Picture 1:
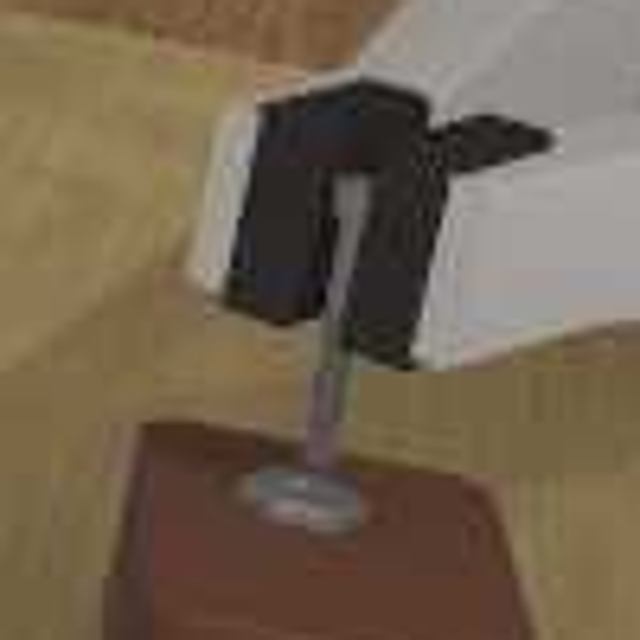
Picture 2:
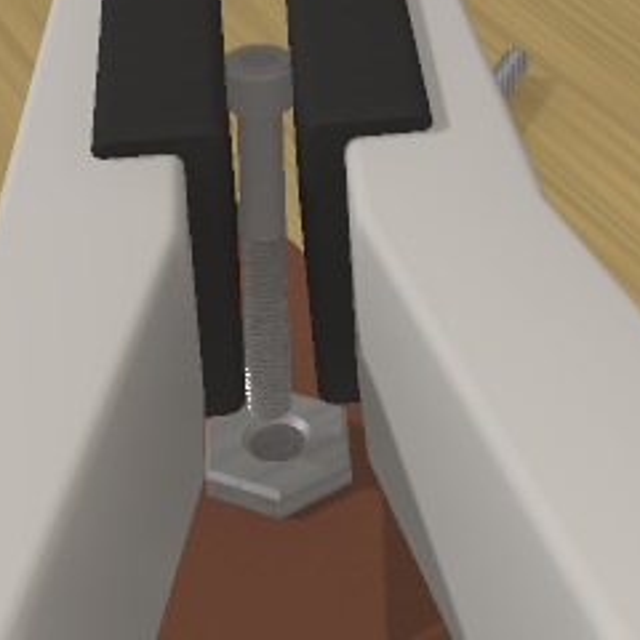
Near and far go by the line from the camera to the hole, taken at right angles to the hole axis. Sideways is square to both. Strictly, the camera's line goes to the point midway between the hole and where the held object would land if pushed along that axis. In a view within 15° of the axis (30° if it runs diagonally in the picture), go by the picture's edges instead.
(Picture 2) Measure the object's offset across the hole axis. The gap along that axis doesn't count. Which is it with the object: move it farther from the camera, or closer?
Move it farther from the camera, 0.7 mm.
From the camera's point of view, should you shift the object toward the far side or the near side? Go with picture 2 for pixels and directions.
The far side
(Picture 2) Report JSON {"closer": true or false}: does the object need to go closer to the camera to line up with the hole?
{"closer": false}
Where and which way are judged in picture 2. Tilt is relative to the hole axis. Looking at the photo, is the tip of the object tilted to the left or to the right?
To the left.
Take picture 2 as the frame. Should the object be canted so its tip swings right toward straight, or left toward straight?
Right
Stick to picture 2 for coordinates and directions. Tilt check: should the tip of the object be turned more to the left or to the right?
right
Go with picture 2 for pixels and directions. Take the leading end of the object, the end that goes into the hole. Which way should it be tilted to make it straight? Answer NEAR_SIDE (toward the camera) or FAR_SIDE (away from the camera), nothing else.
FAR_SIDE
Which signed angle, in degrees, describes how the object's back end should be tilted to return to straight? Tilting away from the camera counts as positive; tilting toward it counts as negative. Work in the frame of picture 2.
-2°
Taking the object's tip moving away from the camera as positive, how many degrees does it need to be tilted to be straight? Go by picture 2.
2°
